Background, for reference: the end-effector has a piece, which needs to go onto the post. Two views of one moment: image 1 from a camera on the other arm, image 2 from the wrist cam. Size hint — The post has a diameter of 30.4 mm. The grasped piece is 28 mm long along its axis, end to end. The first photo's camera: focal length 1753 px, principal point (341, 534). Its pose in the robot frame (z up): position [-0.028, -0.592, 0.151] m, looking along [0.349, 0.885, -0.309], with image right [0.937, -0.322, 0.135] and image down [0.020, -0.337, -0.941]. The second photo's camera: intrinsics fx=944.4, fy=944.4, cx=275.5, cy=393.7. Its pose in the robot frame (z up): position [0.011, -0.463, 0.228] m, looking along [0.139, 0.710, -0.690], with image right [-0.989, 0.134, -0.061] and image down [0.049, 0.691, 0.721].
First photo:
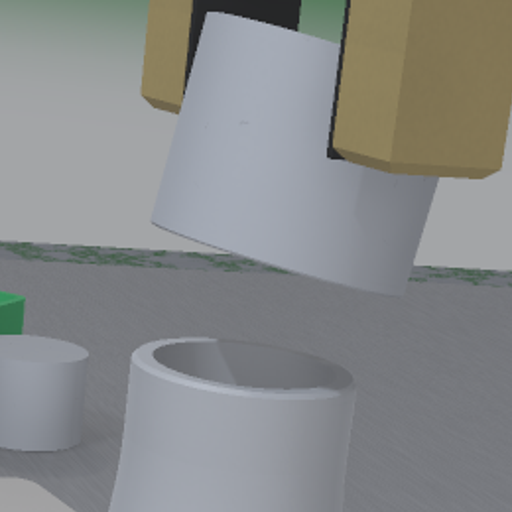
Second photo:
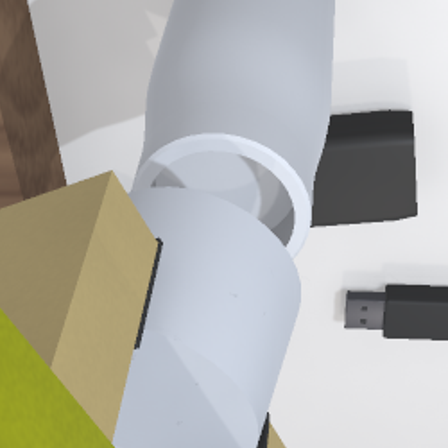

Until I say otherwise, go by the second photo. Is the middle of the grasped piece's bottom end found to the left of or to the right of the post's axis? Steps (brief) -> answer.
Leading end at (194, 275), post at (220, 216)
Gap along the axis ≈ 14.2 mm
Pushed straight on, it lands at (204, 221)
Its miss has a component of 14.7 px left
Scale that way ≈ 6.02 px/mm
Offset = 14.7 / 6.02 = 2.4 mm
Final answer: left

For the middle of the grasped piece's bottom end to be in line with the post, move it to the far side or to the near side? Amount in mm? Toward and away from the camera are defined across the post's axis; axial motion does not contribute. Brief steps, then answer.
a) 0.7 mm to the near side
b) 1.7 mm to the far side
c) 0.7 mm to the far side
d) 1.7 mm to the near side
The second photo: leading end at (194, 275), post at (220, 216)
The first photo: leading end at (277, 259), post at (245, 364)
Let g be the gap along the axis, d the offset away from the second photo's camera, and s the offset to the right in the second photo
s ≈ -2.4 mm
In the second photo it looks 9.8 mm out along the axis: 0.59 g + 0.81 d + 0.01 s = 9.8
In the first photo it looks 14.2 mm out along the axis: 0.97 g + 0.22 d + 0.01 s = 14.2
Solving: g = 14.3 mm, d = 1.7 mm
Final answer: d

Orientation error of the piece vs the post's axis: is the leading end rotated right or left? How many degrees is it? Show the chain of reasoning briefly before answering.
Leading end at (194, 275)
20 mm back along its center line: (154, 369)
If it were straight, that would be at (177, 364)
The difference has a component of 21.7 px left
At about 7.02 px/mm, that's 21.7 / 7.02 = 3.1 mm
Its tail end leans asin(3.1 / 20) = 9° that way, so its leading end points right
Final answer: 9° right

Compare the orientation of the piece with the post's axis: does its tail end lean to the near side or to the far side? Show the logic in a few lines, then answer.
Leading end at (194, 275)
20 mm back along its center line: (154, 369)
If it were straight, that would be at (177, 364)
The difference has a component of 10.6 px to the far side
At about 4.88 px/mm, that's 10.6 / 4.88 = 2.2 mm
Its tail end leans asin(2.2 / 20) = 6° that way, so its leading end points to the near side
Final answer: far side
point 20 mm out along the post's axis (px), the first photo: (263, 215)
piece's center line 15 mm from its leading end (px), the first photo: (309, 148)
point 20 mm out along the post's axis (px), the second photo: (206, 294)
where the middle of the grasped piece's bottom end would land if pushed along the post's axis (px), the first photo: (264, 364)

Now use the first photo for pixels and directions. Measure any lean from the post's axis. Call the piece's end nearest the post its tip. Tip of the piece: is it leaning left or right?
Left.
